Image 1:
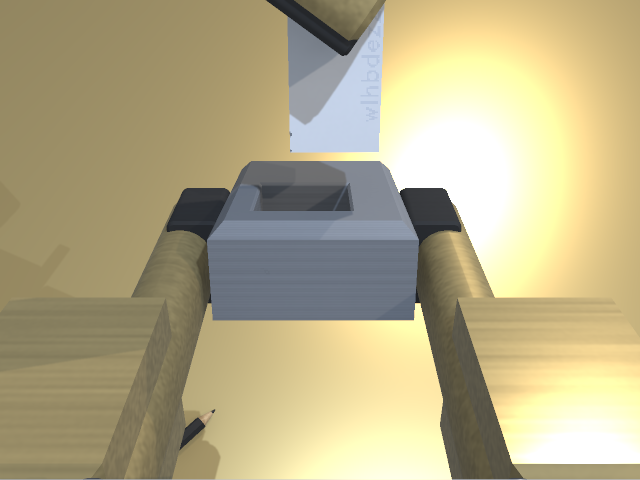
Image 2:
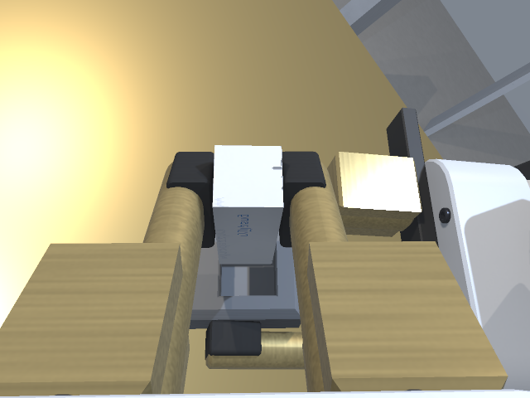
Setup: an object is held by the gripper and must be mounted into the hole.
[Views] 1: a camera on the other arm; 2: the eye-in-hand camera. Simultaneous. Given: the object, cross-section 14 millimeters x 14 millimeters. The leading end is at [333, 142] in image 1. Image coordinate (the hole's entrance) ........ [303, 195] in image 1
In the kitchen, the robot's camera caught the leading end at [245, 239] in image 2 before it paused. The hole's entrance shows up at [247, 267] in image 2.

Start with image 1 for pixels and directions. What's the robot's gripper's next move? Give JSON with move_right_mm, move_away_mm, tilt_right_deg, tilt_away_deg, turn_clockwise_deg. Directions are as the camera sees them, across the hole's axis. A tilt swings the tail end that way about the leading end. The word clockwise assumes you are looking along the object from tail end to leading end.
{"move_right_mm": -5.2, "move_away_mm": -0.5, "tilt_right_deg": 0, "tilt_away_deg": 1, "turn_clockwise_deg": 0}
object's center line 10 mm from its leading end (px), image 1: [334, 81]
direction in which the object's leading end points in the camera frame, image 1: [0.00, 0.93, 0.38]
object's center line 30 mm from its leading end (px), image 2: [247, 192]
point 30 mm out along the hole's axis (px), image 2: [247, 229]
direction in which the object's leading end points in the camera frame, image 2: [-0.05, 0.42, 0.91]
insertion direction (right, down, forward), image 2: [-0.03, 0.42, 0.91]
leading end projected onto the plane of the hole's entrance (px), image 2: [245, 250]
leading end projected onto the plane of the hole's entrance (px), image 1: [333, 194]
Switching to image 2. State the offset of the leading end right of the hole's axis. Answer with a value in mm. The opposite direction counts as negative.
0
